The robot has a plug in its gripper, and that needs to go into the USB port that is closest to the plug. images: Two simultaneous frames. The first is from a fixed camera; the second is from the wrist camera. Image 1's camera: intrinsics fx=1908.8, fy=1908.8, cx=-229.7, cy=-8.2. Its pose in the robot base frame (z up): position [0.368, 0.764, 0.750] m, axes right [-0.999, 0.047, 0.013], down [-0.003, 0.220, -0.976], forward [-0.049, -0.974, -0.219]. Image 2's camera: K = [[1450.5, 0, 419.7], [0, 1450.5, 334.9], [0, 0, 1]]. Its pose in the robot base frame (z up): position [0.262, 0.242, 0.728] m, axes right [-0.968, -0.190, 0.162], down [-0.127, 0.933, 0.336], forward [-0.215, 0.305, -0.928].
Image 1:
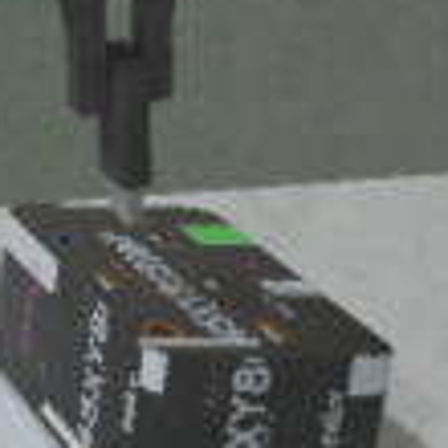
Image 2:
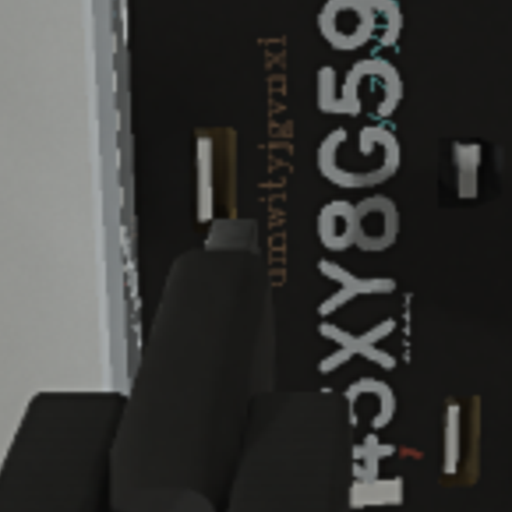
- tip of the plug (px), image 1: (126, 214)
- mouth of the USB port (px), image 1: (109, 281)
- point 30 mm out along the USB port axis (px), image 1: (123, 175)
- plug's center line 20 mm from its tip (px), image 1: (124, 149)
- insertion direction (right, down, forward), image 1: [-0.09, 0.98, 0.20]
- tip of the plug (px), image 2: (238, 269)
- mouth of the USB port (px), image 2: (213, 181)
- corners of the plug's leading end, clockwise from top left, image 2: (213, 217), (257, 217), (263, 319), (221, 319)
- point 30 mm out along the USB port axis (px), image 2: (246, 253)
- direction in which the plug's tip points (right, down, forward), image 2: [0.00, -0.49, 0.87]
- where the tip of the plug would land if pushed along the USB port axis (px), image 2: (217, 218)
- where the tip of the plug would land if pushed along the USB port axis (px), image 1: (117, 287)

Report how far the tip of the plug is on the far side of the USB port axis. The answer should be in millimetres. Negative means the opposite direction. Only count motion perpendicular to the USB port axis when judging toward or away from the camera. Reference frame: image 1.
-4

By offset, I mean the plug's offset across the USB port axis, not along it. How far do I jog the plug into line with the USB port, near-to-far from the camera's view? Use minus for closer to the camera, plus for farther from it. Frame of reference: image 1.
+4 mm

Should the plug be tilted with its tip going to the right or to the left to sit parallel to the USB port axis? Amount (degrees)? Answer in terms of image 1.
8° left

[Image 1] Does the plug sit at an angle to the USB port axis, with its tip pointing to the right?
yes

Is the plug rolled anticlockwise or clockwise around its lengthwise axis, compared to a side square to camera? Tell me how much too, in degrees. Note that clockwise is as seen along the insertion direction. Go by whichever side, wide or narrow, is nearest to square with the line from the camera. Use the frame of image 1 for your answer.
Hard to tell from this view: probably between 13° clockwise and 29° anticlockwise. I'd look again from closer, or from another side.

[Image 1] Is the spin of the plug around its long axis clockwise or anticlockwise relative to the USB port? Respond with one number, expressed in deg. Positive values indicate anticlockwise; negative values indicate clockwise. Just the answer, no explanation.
3

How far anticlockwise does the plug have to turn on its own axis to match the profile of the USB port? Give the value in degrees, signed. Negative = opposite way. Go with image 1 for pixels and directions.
-3

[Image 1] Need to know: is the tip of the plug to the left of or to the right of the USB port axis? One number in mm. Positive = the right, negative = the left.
2

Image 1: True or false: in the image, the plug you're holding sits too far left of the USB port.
False

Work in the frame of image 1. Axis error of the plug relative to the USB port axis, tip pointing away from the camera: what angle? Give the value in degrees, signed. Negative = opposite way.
15

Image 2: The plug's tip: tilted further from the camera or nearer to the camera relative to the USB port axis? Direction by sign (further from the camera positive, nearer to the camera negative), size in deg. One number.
-5
